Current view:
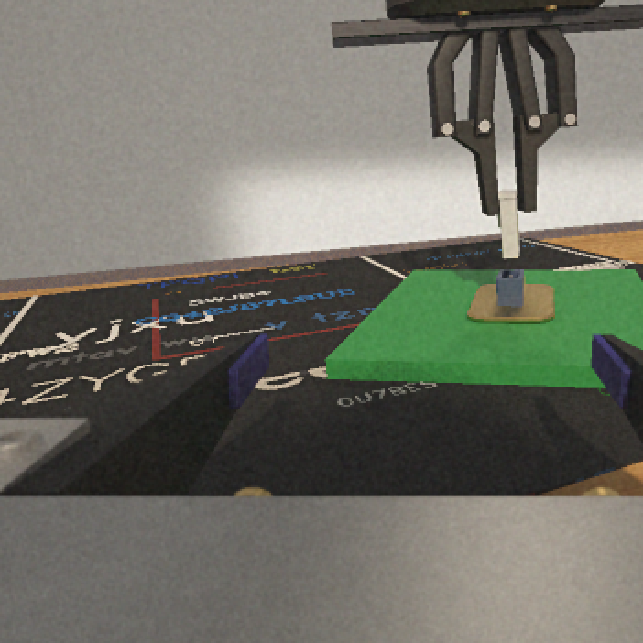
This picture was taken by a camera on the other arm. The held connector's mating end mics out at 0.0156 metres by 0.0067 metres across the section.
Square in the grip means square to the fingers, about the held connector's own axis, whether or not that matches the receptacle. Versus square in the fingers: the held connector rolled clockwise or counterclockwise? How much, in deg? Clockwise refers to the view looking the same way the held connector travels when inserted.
clockwise, 18.4°

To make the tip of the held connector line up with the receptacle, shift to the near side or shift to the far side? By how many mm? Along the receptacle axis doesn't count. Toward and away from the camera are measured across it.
Unclear from this view: somewhere between 2 mm to the near side and 14 mm to the far side. A closer look or another angle would help.

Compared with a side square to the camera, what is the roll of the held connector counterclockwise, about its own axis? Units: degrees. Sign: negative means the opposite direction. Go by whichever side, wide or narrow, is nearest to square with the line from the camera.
-3.5
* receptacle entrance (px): [510, 273]
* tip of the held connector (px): [511, 255]
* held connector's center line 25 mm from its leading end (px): [508, 197]
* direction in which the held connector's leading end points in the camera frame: [0.08, 0.98, 0.18]
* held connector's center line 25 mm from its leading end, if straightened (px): [510, 197]
